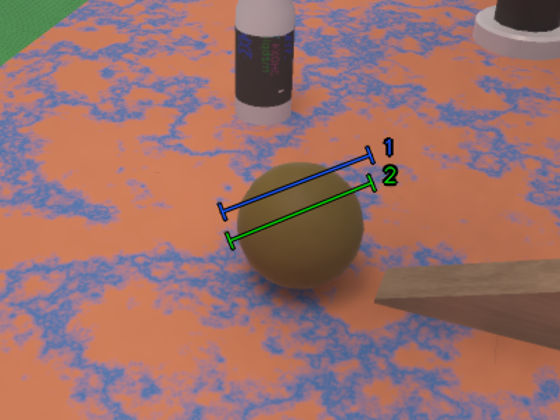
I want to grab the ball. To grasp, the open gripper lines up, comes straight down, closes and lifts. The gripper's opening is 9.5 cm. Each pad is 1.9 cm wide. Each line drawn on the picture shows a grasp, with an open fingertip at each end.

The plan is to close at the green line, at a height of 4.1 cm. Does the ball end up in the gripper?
Yes
